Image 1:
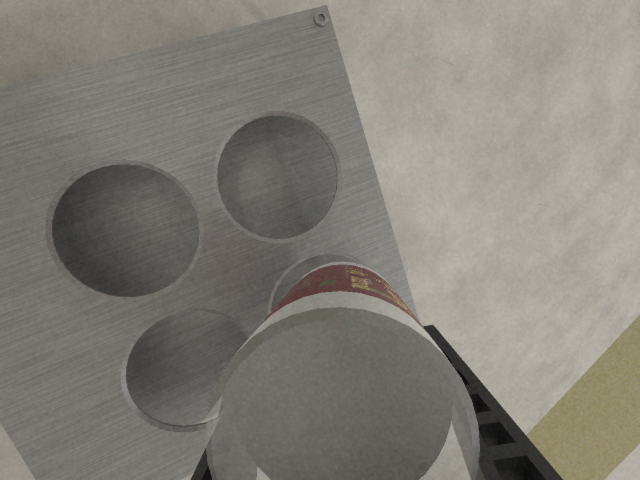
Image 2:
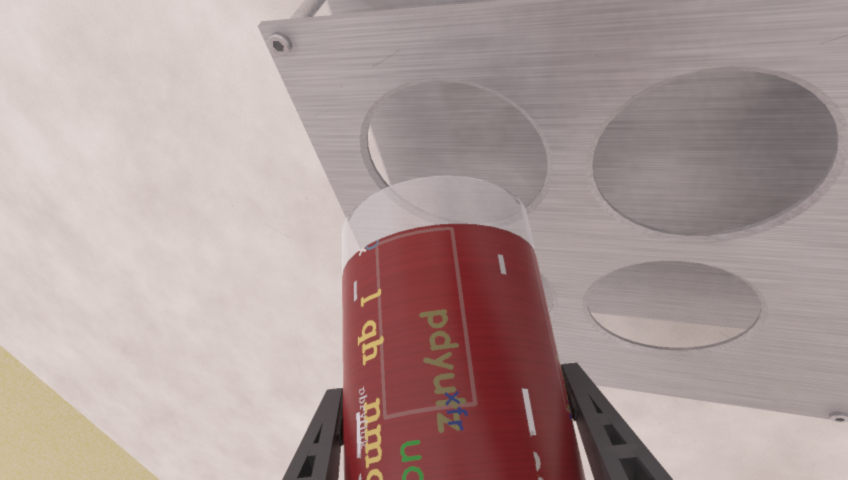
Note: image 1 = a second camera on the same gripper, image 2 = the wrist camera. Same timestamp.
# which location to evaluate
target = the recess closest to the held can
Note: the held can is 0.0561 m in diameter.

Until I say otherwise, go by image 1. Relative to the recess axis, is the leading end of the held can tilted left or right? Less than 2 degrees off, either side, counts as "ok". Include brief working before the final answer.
Leading end at (342, 319)
50 mm back along its center line: (341, 354)
If it were straight, that would be at (391, 366)
The difference has a component of 46.8 px left
At about 2.64 px/mm, that's 46.8 / 2.64 = 17.7 mm
Its back end leans asin(17.7 / 50) = 21° that way, so its leading end points right
So: right
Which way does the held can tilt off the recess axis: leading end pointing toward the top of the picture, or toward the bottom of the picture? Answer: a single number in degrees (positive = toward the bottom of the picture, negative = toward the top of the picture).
6
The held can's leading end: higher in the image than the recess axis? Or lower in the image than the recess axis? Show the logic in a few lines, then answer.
Leading end at (342, 319), recess at (327, 310)
Gap along the axis ≈ 25.1 mm
Pushed straight in, it lands at (326, 304)
Its miss has a component of 6.0 px toward the top of the picture
Scale that way ≈ 1.79 px/mm
Offset = 6.0 / 1.79 = 3.4 mm
So: higher
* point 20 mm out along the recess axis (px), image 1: (339, 322)
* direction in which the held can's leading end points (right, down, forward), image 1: [0.07, -0.03, 1.00]
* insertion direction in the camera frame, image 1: [-0.29, -0.14, 0.95]
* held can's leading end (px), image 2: (434, 227)
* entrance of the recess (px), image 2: (453, 164)
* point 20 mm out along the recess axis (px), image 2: (438, 207)
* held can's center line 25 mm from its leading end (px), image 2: (442, 302)
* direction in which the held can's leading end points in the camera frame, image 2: [-0.09, -0.86, 0.50]
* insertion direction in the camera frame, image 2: [0.26, -0.75, 0.60]
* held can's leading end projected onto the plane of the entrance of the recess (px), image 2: (452, 172)
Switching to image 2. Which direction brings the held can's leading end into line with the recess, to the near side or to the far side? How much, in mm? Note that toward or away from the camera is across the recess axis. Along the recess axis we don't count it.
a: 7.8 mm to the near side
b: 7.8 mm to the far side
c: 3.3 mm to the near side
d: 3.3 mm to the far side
c
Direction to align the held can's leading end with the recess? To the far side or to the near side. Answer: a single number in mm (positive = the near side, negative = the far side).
3.3
